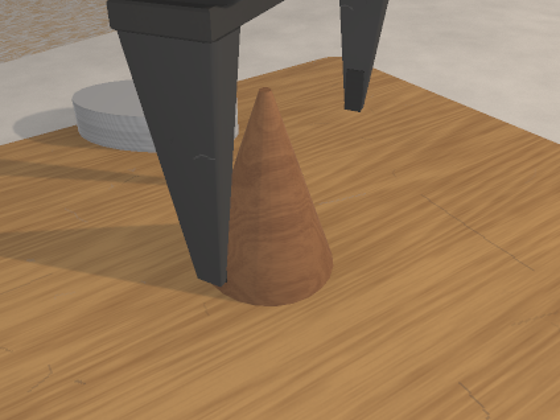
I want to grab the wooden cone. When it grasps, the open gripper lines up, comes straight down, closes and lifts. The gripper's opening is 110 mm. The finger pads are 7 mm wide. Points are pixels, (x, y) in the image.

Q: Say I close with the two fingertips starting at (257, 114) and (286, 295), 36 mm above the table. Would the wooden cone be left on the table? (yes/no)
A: no
